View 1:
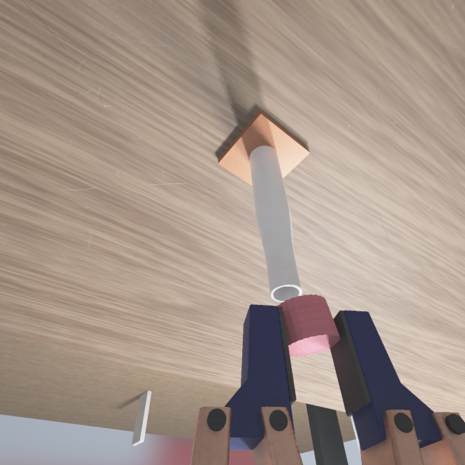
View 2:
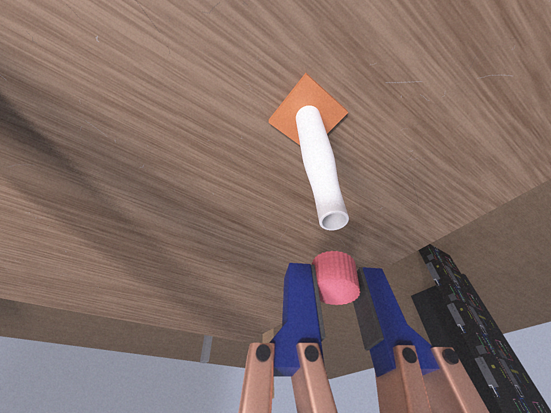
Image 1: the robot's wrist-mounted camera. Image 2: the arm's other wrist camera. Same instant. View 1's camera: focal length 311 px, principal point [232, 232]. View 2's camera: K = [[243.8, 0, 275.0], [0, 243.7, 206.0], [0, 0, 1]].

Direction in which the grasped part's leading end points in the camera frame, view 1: [-0.16, -0.77, 0.62]
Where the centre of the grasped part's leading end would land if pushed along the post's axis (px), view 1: [292, 274]
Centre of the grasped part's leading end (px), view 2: [333, 265]

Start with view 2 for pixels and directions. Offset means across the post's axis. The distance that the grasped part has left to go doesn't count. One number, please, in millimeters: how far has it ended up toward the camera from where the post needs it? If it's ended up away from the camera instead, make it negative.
-12 mm

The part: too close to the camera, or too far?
Too far
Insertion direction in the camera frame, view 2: [-0.02, -0.71, 0.71]

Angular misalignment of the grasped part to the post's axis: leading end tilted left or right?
Right

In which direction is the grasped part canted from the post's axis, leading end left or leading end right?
Right
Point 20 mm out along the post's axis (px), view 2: [343, 258]

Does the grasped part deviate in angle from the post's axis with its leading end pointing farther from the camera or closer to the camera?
Farther

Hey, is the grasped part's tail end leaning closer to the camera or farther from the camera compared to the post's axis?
Closer
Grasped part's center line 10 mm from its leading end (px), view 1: [307, 334]
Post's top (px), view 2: [334, 221]
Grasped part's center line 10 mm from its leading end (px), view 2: [334, 284]
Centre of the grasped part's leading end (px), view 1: [299, 307]

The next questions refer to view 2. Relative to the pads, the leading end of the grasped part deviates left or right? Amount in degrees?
Right, 9°
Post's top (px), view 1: [286, 293]
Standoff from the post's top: 15 mm
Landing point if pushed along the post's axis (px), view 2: [327, 239]

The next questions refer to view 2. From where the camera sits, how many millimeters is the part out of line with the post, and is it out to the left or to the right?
5 mm, to the left

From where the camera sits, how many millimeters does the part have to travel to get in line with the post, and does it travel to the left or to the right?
5 mm, to the right
